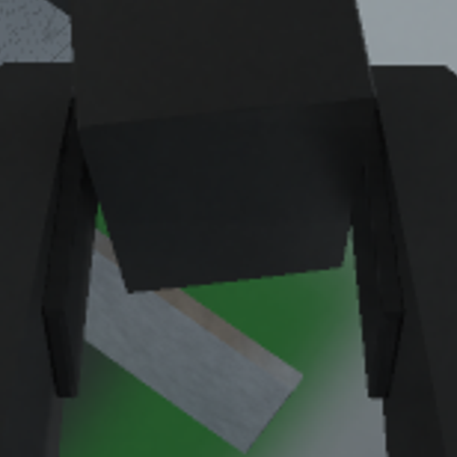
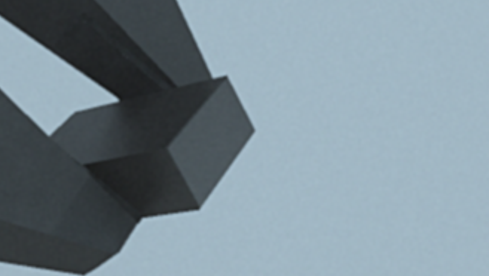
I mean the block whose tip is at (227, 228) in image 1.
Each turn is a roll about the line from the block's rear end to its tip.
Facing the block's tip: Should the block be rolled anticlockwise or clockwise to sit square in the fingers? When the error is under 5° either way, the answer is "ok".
Anticlockwise
